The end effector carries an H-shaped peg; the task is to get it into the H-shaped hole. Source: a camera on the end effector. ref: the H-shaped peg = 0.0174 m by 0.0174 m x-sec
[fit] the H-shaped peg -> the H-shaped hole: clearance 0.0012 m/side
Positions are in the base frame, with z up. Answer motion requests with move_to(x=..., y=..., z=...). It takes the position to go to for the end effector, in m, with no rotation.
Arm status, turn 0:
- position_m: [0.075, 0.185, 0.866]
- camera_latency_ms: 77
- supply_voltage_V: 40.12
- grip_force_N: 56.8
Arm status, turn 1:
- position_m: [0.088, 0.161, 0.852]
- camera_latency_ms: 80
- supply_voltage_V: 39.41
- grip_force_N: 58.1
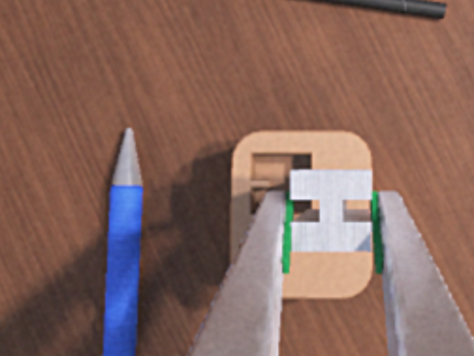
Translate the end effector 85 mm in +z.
move_to(x=0.088, y=0.161, z=0.937)
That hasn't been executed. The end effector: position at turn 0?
[0.075, 0.185, 0.866]
